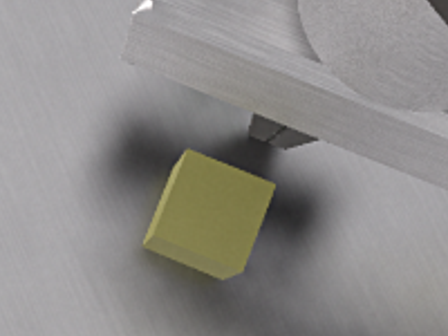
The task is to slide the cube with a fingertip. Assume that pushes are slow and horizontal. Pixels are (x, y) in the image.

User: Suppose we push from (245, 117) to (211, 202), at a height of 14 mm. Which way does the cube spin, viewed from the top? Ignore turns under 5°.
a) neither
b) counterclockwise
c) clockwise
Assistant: a
